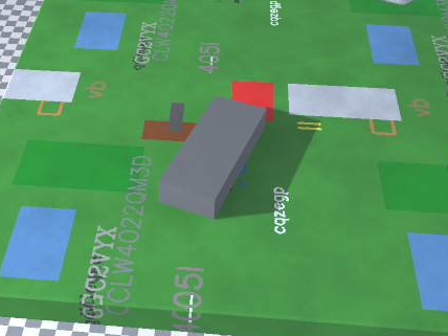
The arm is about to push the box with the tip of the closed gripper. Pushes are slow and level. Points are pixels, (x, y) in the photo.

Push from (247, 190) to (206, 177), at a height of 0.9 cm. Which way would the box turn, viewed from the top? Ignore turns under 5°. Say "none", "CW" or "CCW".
CW
